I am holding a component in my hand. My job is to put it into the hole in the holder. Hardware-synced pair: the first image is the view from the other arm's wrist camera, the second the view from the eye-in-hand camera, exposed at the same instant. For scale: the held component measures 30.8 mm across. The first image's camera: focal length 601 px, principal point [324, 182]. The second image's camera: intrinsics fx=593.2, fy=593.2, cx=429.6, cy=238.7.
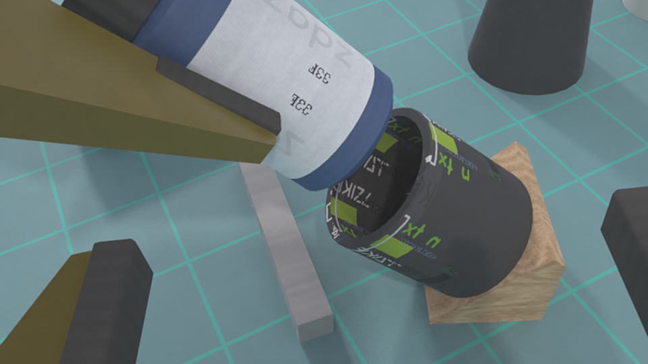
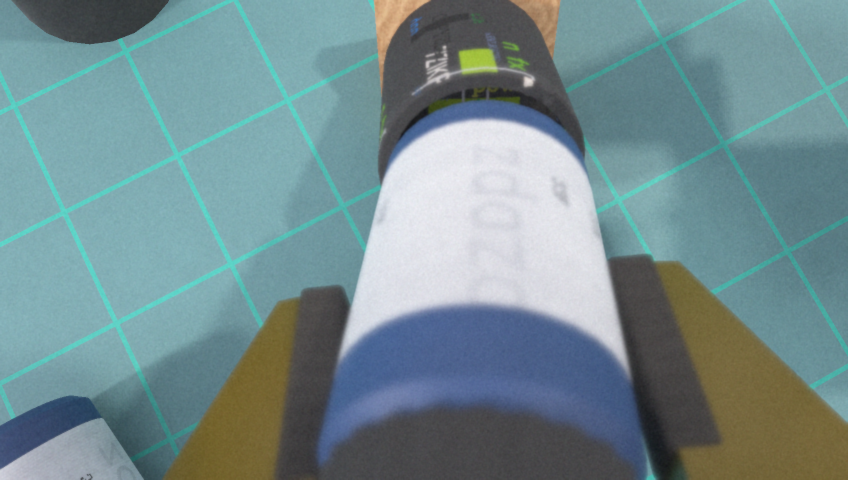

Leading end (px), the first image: [350, 136]
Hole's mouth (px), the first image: [373, 175]
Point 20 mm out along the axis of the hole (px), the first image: [307, 138]
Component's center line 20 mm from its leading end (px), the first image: [280, 85]
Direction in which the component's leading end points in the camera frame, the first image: [0.76, 0.50, 0.42]
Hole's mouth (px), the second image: [481, 169]
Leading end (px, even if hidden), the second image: [484, 184]
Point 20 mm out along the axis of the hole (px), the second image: [494, 244]
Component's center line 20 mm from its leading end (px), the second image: [482, 273]
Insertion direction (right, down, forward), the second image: [-0.03, -0.66, 0.75]
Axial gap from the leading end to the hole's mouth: 12 mm
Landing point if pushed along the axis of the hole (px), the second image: [477, 141]
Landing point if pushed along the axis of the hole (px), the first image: [390, 159]
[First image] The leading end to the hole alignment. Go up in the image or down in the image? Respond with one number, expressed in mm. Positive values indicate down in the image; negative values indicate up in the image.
5
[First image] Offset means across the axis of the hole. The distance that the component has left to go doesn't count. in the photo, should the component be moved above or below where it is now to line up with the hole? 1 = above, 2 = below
2
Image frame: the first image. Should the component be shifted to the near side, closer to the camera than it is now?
No
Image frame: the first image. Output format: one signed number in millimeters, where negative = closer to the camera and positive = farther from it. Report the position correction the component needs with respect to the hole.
3
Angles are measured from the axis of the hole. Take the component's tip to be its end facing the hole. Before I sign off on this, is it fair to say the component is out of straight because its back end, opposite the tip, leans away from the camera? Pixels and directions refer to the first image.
Yes
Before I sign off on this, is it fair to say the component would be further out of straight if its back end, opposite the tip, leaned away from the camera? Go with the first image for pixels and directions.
Yes
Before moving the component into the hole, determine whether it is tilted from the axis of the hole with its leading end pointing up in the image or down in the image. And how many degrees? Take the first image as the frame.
4.7° down
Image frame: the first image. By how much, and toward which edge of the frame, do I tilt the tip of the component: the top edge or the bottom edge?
4.7° toward the top edge
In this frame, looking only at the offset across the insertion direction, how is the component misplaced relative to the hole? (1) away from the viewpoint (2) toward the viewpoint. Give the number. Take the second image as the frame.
2
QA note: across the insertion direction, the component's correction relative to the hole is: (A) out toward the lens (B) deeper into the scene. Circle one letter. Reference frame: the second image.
B
